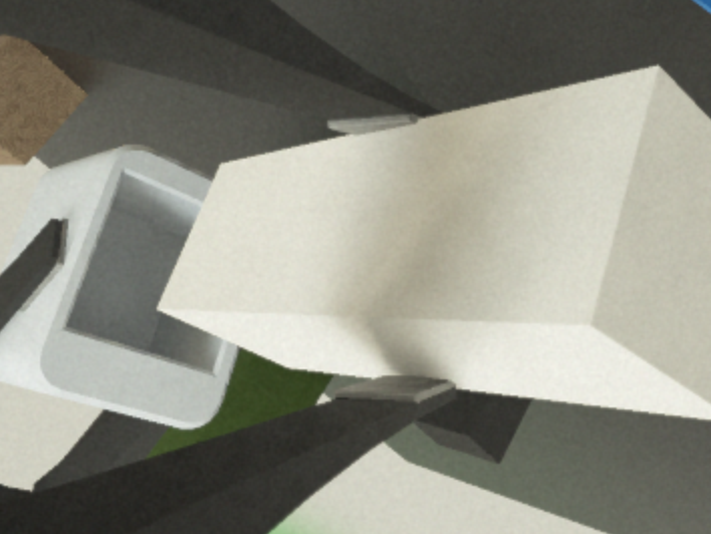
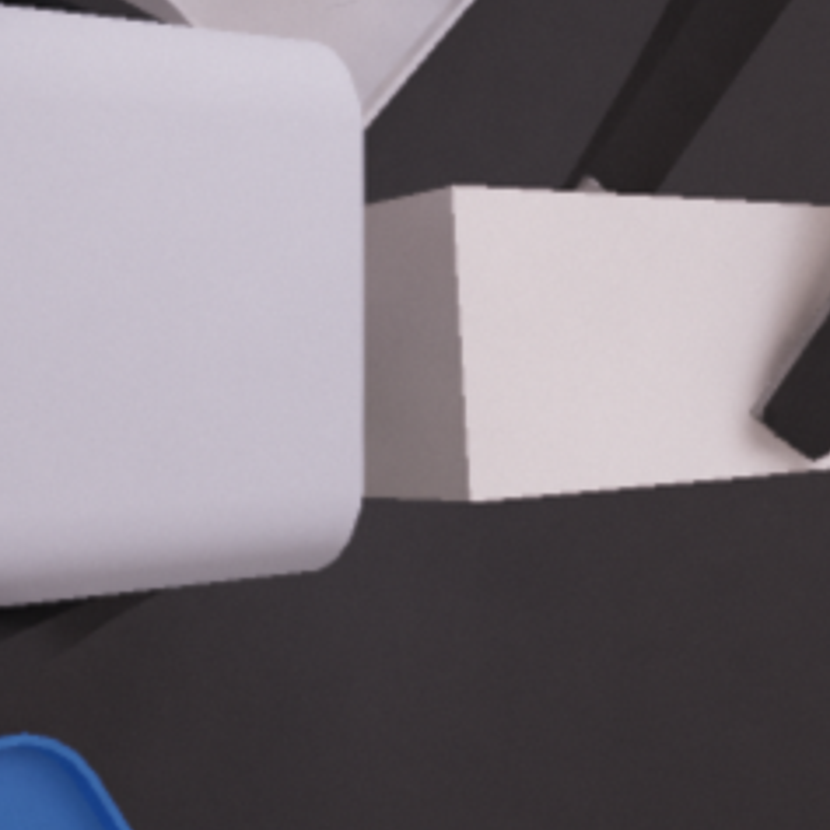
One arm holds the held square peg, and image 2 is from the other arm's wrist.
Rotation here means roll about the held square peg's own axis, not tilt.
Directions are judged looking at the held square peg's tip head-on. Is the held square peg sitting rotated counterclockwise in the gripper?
Yes
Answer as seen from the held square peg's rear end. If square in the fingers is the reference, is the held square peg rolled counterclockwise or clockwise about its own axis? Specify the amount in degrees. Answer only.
Clockwise, 26°
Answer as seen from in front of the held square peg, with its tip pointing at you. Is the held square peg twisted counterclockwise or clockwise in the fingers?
Counterclockwise
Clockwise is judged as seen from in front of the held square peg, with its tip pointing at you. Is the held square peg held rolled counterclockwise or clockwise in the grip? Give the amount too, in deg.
Counterclockwise, 26°
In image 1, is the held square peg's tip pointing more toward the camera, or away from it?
Away
